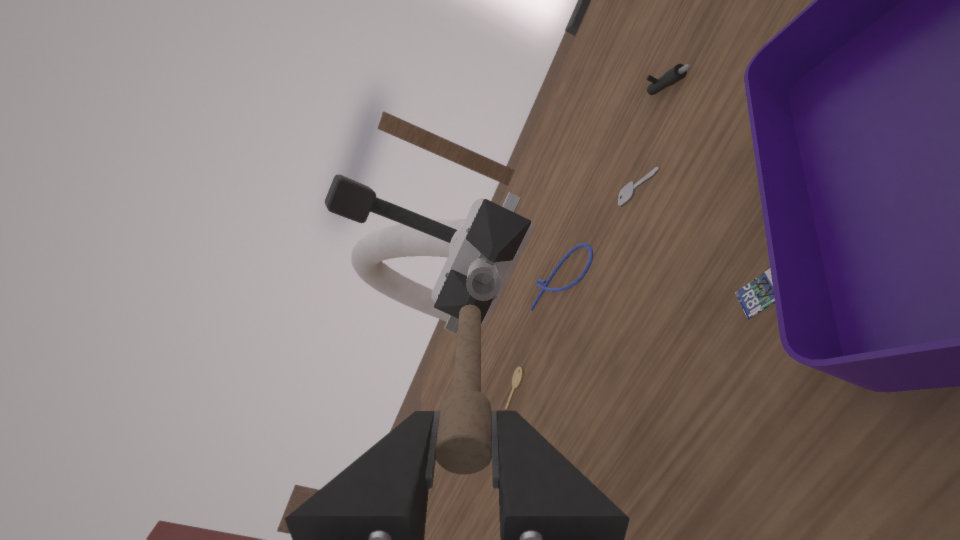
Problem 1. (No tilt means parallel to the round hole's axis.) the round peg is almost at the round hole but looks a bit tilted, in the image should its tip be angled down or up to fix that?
its tip should be angled down.
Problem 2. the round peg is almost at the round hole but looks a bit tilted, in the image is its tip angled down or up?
its tip is angled up.
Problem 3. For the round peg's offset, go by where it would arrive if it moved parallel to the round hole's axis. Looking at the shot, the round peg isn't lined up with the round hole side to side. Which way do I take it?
Right
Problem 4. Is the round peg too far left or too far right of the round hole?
left
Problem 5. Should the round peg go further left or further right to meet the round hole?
right
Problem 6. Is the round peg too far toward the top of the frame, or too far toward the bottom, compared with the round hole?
Too far toward the bottom
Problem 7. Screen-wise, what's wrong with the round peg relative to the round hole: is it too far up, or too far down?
It's too far down on the screen.
